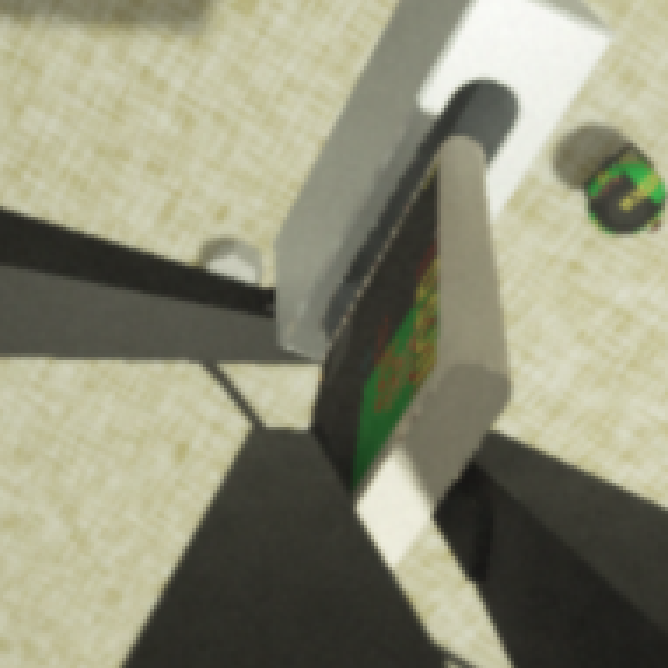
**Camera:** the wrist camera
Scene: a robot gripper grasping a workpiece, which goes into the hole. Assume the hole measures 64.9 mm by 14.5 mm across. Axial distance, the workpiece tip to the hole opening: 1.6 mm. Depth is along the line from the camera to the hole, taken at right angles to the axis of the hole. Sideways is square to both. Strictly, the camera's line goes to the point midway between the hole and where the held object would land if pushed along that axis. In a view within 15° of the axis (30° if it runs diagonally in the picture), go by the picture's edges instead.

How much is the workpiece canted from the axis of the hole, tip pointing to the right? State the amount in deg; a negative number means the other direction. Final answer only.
7
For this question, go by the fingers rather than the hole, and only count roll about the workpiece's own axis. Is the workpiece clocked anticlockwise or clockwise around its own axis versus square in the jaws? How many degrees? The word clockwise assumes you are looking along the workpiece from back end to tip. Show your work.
Across its tip, its midline runs from (378, 255) to (416, 273)
Square in the fingers, that would run from (376, 262) to (418, 266)
So it's rolled about 21° clockwise
Final answer: Clockwise, 21°
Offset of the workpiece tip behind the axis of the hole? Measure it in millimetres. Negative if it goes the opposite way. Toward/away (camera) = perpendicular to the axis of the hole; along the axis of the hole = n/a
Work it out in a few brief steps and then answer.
Tip at (397, 264), hole at (414, 226)
Gap along the axis ≈ 1.6 mm
Pushed straight in, it lands at (396, 261)
Its miss has a component of 28.4 px away from the viewer
Scale that way ≈ 4.2 px/mm
Offset = 28.4 / 4.2 = 6.8 mm
Final answer: 6.8
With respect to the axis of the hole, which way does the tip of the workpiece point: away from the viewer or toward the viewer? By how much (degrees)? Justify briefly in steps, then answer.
Tip at (397, 264)
50 mm back along its center line: (387, 368)
If it were straight, that would be at (430, 394)
The difference has a component of 33.6 px toward the viewer
At about 4.73 px/mm, that's 33.6 / 4.73 = 7.1 mm
Its back end leans asin(7.1 / 50) = 8° that way, so its tip points away from the viewer
Final answer: Away, 8°
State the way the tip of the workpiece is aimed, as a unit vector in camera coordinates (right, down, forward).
[0.24, -0.50, 0.83]
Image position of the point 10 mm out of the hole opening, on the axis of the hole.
(420, 247)
